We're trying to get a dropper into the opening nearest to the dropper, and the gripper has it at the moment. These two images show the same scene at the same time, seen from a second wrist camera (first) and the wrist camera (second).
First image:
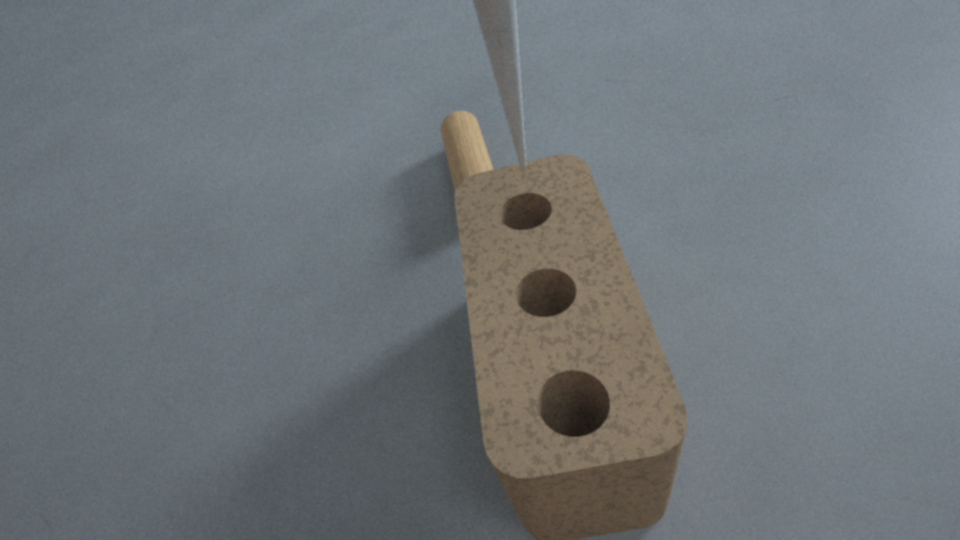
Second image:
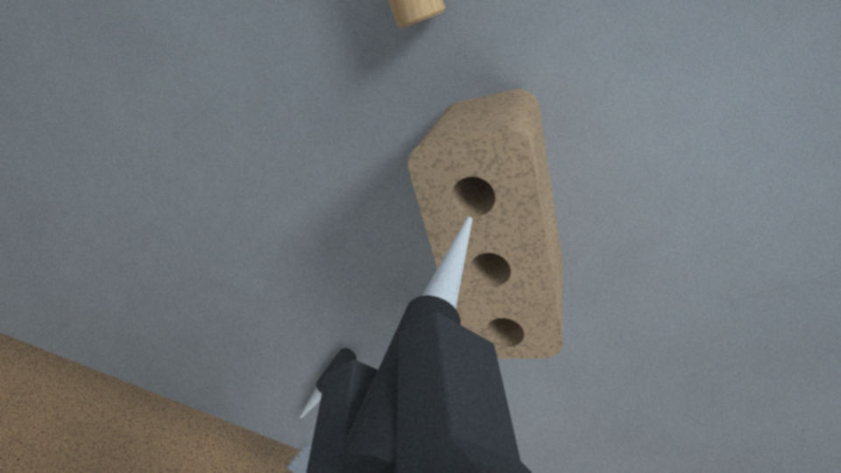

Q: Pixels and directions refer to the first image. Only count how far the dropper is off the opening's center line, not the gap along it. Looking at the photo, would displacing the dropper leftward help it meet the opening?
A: Yes
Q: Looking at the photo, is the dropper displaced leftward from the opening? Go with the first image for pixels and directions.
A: No
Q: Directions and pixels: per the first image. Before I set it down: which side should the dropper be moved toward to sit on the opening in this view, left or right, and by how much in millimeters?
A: Left, 1 millimeter
